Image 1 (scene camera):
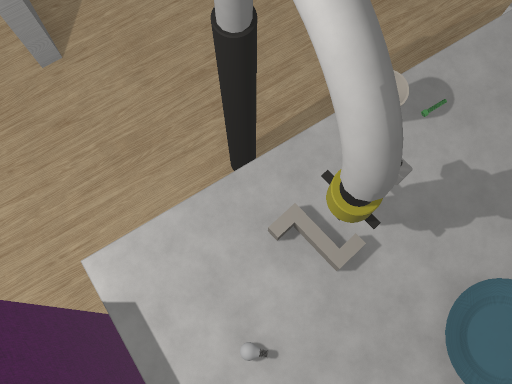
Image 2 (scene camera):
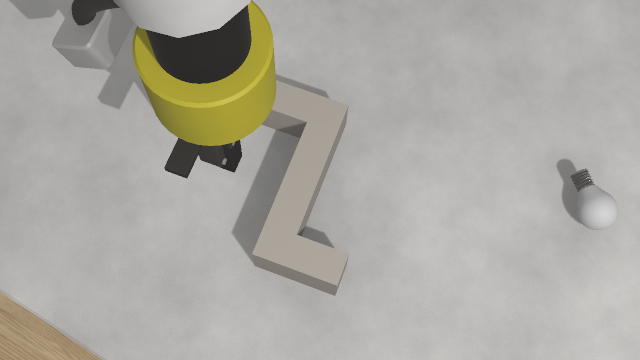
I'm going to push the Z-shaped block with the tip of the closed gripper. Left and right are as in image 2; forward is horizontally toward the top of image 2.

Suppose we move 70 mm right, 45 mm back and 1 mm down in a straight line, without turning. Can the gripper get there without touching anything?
No.
